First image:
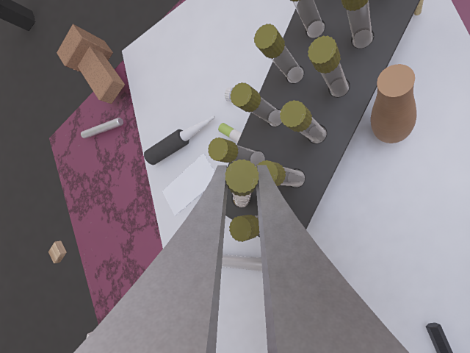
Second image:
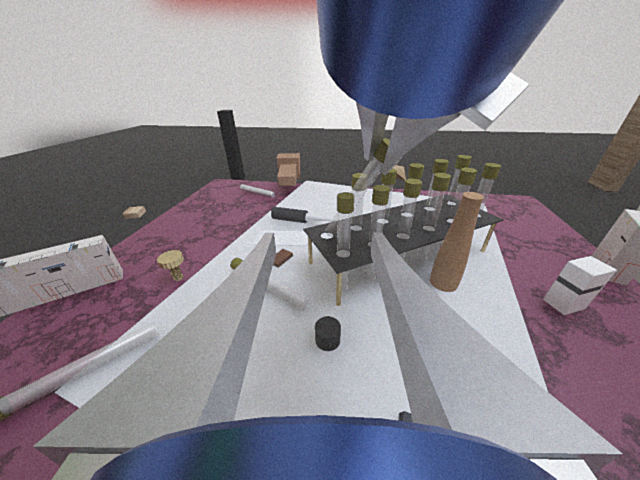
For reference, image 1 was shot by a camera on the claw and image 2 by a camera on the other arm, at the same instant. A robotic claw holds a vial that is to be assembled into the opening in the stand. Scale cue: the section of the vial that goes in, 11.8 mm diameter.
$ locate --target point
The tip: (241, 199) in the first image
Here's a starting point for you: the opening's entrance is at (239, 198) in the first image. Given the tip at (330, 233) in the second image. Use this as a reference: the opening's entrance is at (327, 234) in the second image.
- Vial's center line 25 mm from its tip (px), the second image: (341, 216)
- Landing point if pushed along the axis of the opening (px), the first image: (244, 199)
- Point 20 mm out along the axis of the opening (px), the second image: (327, 218)
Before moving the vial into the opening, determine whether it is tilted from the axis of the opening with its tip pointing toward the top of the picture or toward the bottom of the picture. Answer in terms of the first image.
Down
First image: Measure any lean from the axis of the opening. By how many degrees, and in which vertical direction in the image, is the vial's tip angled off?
5.7° down
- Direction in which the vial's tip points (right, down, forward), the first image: [0.01, 0.19, 0.98]
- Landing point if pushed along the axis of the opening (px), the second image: (330, 236)
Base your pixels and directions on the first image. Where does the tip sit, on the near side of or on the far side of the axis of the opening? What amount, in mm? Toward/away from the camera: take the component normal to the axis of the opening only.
4.6 mm to the near side
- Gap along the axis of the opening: 3.9 mm
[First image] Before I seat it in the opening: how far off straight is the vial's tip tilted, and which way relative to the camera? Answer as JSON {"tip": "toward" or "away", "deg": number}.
{"tip": "away", "deg": 27.7}
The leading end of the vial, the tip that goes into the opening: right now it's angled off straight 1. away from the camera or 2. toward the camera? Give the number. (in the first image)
1
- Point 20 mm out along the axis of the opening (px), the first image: (226, 199)
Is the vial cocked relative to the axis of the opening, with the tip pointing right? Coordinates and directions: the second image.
No
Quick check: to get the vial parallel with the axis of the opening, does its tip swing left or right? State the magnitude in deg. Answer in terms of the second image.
26.0° right
